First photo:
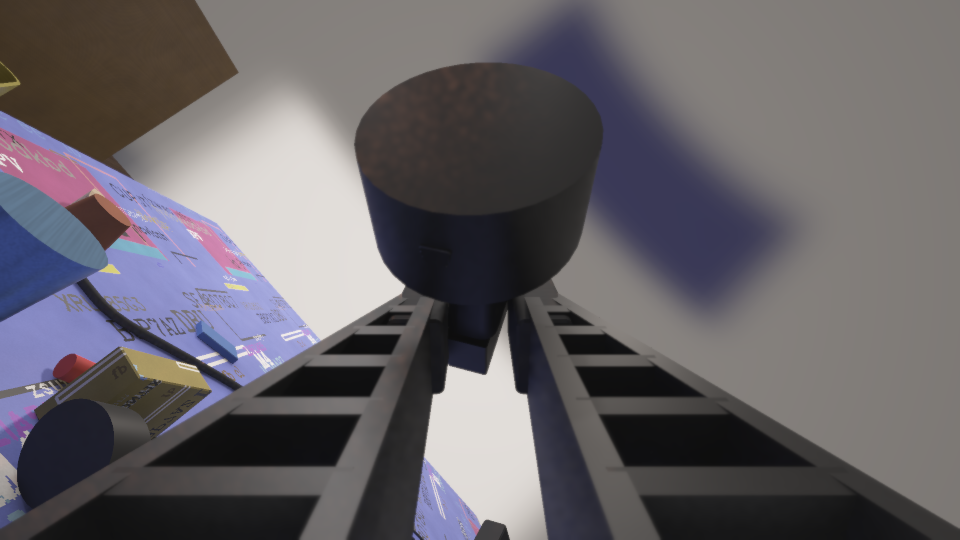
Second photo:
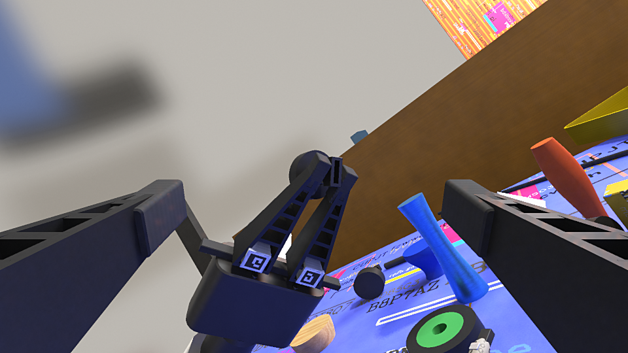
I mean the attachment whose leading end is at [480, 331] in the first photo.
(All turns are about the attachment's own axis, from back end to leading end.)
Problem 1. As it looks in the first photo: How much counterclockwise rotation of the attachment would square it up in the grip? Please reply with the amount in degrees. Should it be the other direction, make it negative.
16.5

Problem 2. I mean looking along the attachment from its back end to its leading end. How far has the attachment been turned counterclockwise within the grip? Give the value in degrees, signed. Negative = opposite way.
-16.5

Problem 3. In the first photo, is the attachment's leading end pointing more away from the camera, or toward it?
away

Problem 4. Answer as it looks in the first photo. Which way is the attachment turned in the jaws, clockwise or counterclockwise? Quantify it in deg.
clockwise, 16.5°
